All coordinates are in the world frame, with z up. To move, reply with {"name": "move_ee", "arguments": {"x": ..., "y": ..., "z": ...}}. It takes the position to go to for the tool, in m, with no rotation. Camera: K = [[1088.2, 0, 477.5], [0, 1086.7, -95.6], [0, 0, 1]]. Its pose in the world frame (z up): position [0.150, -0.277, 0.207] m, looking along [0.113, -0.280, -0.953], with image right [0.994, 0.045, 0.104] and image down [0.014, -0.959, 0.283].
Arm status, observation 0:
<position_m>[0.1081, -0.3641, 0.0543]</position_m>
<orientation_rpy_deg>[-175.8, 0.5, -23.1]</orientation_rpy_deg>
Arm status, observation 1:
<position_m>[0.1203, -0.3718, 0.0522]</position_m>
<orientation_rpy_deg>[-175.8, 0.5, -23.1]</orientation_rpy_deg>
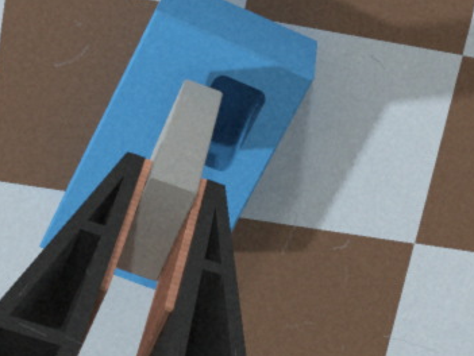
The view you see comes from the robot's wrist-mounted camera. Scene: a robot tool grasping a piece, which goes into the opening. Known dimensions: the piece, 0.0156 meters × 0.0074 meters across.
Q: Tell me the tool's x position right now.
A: 0.1203 m
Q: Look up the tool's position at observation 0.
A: [0.1081, -0.3641, 0.0543]
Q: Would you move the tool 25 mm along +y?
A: {"name": "move_ee", "arguments": {"x": 0.1203, "y": -0.3468, "z": 0.0522}}
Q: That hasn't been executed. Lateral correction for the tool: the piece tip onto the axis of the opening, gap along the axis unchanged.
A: {"name": "move_ee", "arguments": {"x": 0.1260, "y": -0.3742, "z": 0.0522}}
